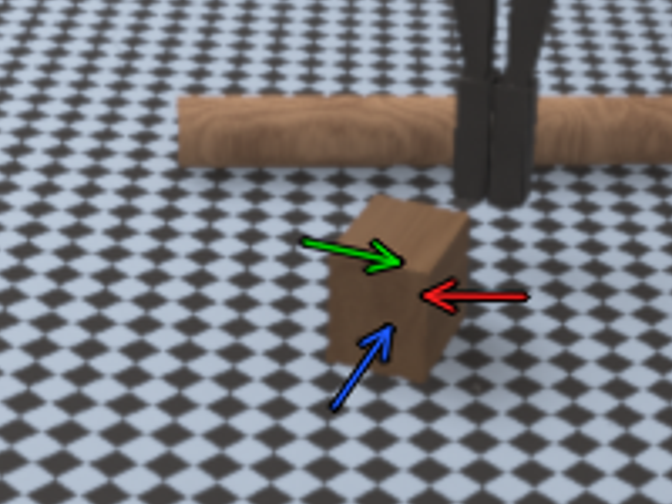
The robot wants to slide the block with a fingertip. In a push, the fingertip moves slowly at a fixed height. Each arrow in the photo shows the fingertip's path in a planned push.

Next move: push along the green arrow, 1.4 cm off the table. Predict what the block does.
It slides, and turns clockwise by about 35° (seen from above).
